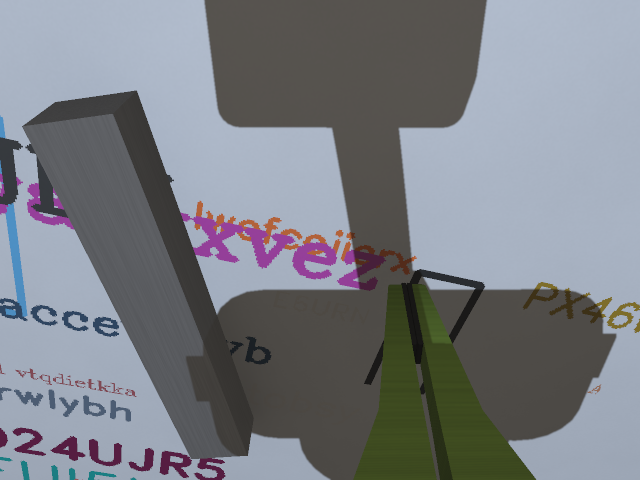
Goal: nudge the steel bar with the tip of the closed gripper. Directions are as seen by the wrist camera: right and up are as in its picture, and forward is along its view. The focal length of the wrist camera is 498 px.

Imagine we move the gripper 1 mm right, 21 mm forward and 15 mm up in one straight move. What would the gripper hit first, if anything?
The table

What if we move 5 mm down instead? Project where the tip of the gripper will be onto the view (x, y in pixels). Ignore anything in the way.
[405, 310]
